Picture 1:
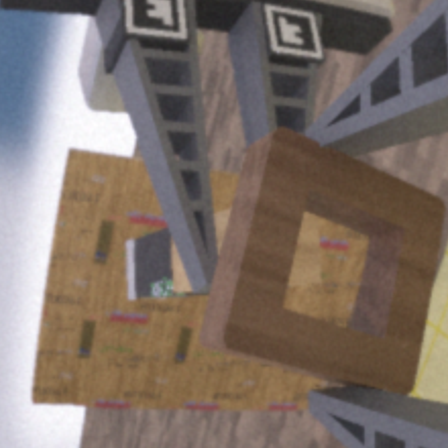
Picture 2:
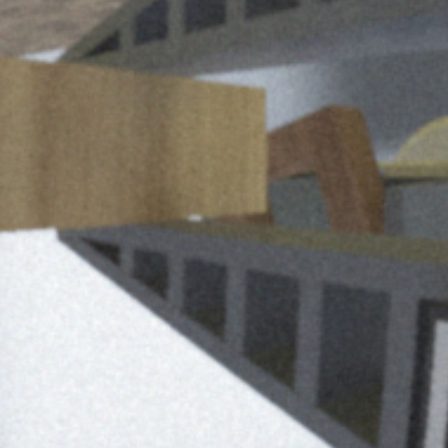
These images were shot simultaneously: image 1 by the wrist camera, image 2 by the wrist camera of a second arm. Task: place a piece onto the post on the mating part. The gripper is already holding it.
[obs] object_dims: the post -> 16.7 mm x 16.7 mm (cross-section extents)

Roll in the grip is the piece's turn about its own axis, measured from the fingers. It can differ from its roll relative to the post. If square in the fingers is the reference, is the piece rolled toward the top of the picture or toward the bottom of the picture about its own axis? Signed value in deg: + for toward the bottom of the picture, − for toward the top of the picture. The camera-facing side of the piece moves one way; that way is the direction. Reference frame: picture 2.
-17
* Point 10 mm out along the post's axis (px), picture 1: (310, 239)
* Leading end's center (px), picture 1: (314, 271)
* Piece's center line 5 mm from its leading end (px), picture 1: (331, 268)
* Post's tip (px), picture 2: (217, 150)
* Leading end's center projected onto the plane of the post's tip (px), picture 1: (234, 280)
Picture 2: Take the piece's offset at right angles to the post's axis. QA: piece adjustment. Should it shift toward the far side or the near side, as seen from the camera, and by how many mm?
Near side, 7.9 mm
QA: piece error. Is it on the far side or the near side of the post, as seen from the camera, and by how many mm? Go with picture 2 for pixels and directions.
Far side, 7.9 mm
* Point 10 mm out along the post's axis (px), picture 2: (256, 150)
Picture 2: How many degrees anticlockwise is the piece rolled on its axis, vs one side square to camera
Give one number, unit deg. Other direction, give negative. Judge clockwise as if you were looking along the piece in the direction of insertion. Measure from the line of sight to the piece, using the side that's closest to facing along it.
-12
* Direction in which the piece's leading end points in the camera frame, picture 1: [-0.46, 0.10, 0.88]
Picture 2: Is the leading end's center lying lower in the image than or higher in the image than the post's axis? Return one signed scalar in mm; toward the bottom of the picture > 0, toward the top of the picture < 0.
11.2
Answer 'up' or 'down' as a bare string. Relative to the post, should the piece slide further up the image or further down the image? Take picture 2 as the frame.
up
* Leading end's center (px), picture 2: (284, 218)
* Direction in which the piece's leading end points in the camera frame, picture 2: [-0.78, -0.03, -0.63]
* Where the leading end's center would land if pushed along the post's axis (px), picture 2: (178, 229)
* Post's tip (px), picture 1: (284, 244)
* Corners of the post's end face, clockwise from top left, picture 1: (246, 202), (317, 204), (321, 283), (250, 285)
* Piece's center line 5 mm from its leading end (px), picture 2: (299, 216)
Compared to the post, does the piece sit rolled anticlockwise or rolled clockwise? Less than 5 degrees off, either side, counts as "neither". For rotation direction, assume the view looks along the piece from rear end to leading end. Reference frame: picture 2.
Clockwise
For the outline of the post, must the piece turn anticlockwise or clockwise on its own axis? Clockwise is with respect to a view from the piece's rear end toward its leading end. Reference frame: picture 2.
Anticlockwise
